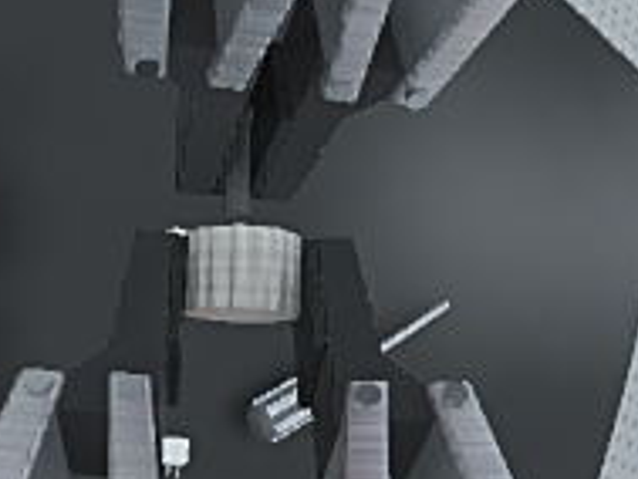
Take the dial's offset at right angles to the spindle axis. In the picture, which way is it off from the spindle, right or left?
right

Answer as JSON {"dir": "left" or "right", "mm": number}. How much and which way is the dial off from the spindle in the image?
{"dir": "right", "mm": 1.3}
